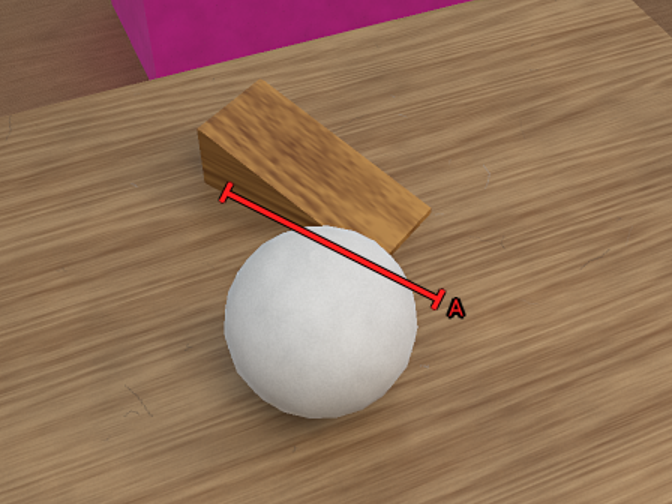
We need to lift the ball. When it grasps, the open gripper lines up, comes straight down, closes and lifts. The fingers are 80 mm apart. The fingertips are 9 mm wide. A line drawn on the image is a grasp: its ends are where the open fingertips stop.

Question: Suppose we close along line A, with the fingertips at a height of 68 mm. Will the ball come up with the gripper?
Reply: No.
